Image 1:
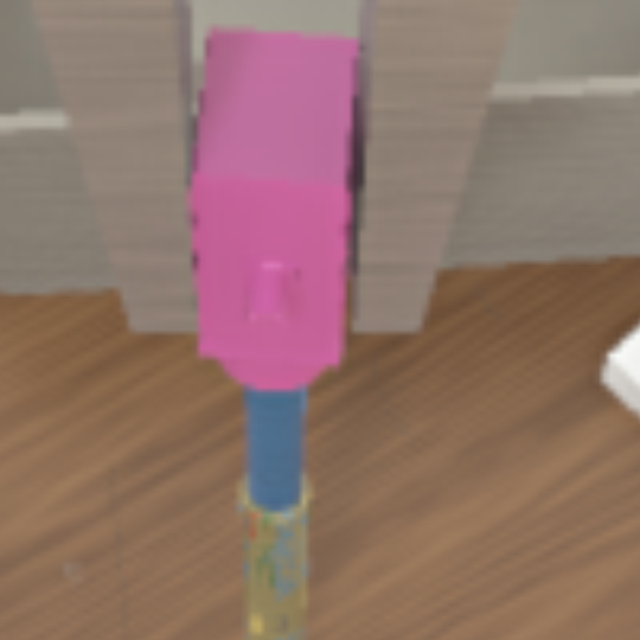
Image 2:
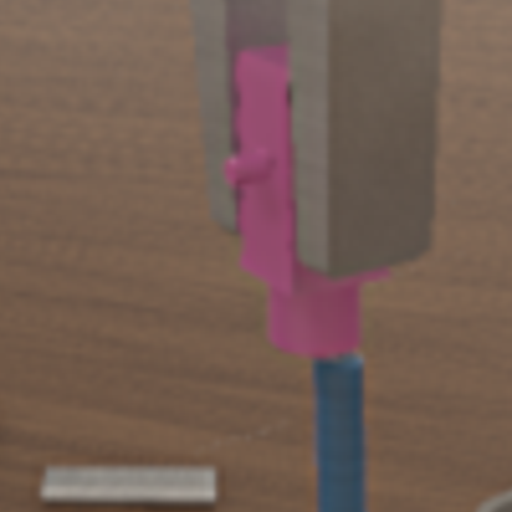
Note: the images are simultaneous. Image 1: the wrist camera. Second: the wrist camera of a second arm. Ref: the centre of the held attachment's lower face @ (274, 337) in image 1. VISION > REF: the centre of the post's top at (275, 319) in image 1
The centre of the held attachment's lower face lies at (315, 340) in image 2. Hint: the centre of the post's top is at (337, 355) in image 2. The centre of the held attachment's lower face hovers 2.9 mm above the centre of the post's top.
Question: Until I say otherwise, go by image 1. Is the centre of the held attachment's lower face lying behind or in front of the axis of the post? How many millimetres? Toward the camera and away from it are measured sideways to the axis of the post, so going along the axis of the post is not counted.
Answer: In front, 4 mm

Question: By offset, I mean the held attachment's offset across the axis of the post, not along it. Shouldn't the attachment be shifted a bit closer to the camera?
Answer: No
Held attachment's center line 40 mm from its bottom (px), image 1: (277, 105)
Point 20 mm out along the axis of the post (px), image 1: (275, 216)
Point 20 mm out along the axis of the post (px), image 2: (333, 214)
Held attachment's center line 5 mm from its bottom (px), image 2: (314, 305)
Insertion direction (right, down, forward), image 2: [0.05, 0.99, 0.10]
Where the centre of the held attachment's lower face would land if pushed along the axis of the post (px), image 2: (316, 360)
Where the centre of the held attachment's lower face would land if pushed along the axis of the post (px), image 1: (274, 351)

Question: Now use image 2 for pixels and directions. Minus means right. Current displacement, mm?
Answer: 3 mm

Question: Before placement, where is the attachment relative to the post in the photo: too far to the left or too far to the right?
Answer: It's too far to the left.
